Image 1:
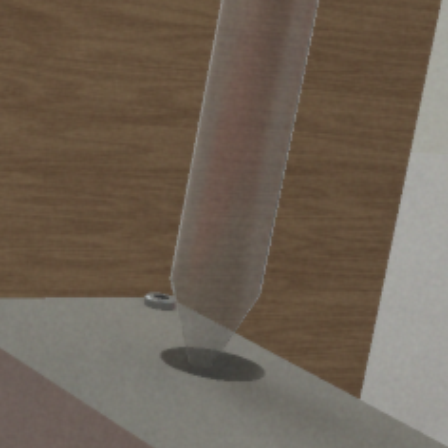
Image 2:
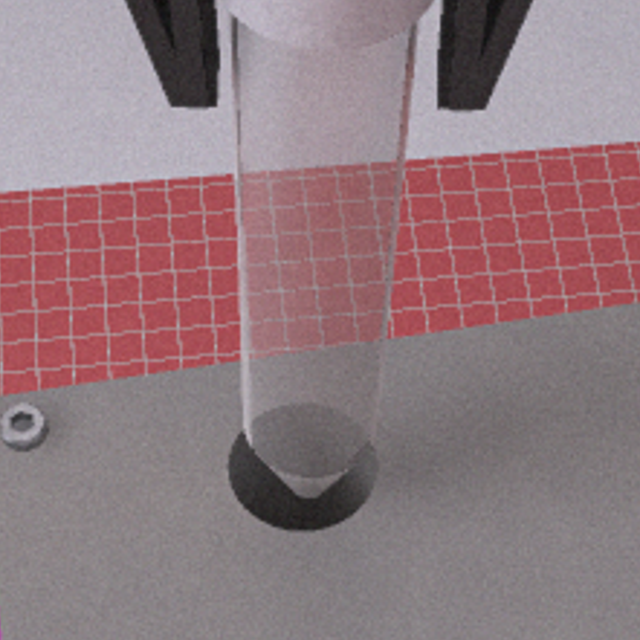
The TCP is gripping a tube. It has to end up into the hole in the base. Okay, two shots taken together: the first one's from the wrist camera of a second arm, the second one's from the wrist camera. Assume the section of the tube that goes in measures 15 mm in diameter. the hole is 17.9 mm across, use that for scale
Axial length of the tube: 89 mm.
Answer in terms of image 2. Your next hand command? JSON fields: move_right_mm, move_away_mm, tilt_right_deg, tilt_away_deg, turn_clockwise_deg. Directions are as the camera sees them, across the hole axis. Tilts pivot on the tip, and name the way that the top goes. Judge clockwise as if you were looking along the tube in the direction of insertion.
{"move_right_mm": -0.7, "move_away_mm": 2.7, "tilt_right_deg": -1, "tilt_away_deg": 0, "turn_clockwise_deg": 0}
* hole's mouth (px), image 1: (212, 364)
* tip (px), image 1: (200, 363)
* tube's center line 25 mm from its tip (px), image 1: (228, 218)
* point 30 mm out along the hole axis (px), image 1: (244, 188)
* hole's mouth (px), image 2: (302, 466)
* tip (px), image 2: (308, 484)
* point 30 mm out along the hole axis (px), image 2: (299, 306)
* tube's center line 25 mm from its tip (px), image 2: (313, 356)
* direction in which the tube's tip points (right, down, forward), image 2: [-0.03, 0.38, 0.92]
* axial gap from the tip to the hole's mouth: 0.2 mm
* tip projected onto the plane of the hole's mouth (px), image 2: (308, 485)
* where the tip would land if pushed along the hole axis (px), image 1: (199, 364)
